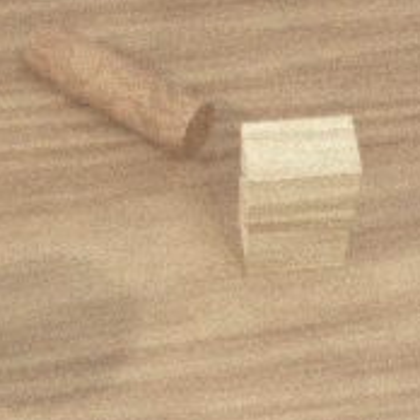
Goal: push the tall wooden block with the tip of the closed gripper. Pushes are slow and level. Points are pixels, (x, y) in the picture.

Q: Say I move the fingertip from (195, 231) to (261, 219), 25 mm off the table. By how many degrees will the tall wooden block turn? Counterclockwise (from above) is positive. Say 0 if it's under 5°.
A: 0

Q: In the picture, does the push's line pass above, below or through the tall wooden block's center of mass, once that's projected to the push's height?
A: Through it

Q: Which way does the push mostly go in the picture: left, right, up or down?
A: right
